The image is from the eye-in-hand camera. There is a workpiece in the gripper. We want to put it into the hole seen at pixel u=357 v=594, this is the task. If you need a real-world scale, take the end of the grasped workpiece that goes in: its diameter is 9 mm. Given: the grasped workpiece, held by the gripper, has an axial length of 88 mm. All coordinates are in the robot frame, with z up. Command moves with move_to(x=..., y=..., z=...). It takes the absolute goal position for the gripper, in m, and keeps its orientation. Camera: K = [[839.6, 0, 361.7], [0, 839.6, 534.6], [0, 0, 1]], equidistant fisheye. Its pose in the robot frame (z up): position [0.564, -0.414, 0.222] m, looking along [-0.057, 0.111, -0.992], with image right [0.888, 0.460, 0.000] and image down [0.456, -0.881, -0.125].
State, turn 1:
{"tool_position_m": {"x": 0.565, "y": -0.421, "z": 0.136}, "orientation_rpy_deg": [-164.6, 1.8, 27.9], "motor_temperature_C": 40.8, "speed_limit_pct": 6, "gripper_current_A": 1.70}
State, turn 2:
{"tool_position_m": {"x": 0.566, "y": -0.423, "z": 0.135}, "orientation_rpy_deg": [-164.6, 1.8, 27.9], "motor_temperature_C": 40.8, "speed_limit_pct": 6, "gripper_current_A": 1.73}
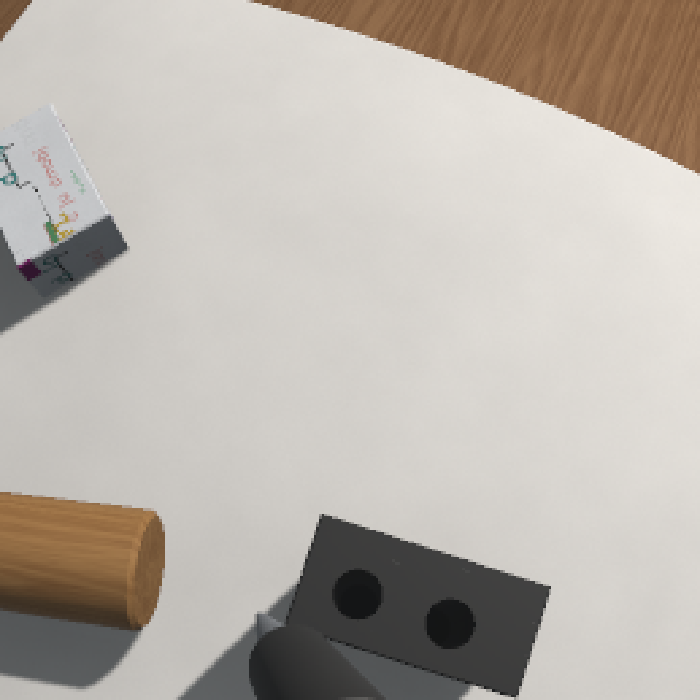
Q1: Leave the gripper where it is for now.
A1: move_to(x=0.566, y=-0.423, z=0.135)

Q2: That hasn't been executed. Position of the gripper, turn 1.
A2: {"x": 0.565, "y": -0.421, "z": 0.136}

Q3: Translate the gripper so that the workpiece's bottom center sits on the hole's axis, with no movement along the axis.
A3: move_to(x=0.580, y=-0.411, z=0.135)

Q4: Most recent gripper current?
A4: 1.73 A
